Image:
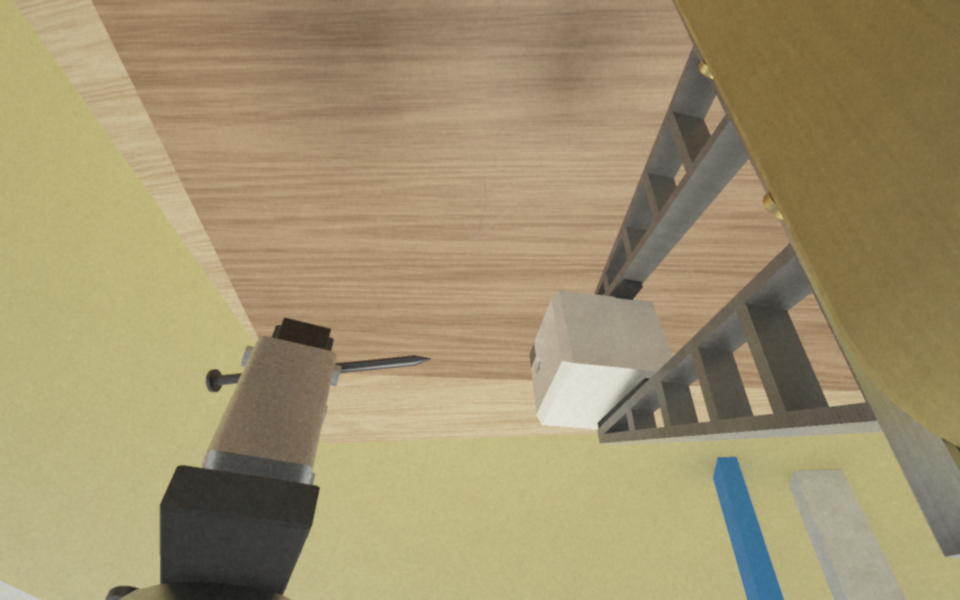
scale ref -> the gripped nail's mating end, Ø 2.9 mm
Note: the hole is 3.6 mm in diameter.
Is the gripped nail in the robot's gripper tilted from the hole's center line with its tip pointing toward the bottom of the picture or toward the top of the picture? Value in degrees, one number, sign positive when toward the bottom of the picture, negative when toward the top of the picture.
-11

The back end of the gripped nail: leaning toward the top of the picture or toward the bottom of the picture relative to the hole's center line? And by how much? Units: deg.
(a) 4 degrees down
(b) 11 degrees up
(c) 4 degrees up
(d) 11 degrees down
d

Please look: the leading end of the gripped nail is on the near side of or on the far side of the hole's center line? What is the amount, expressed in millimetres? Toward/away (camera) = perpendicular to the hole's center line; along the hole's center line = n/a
2.2 mm to the far side

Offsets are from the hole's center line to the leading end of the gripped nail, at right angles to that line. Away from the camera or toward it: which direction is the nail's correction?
Toward the camera.

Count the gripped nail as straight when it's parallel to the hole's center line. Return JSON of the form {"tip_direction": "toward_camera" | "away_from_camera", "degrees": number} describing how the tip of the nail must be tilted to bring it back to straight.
{"tip_direction": "away_from_camera", "degrees": 13}
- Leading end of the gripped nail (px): [431, 358]
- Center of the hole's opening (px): [537, 365]
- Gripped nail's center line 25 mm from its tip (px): [340, 368]
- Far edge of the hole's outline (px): [535, 365]
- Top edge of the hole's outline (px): [538, 358]
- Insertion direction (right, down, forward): [0.98, 0.11, 0.15]
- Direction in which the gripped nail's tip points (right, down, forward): [0.99, -0.11, -0.06]
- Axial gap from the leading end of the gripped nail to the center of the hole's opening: 29.0 mm
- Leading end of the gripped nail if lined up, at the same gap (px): [431, 355]
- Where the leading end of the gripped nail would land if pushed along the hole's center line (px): [535, 368]
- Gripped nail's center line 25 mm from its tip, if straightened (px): [335, 349]
